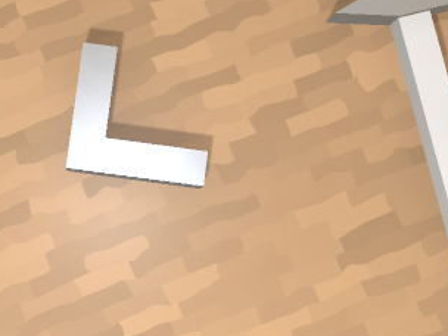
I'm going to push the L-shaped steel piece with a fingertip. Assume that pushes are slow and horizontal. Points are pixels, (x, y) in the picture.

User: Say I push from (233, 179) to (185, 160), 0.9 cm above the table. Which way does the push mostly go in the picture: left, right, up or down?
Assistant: left

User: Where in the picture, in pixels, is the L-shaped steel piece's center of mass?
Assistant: (119, 133)

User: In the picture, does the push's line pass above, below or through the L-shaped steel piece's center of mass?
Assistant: Through it

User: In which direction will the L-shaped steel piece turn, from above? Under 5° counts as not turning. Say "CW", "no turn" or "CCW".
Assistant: no turn
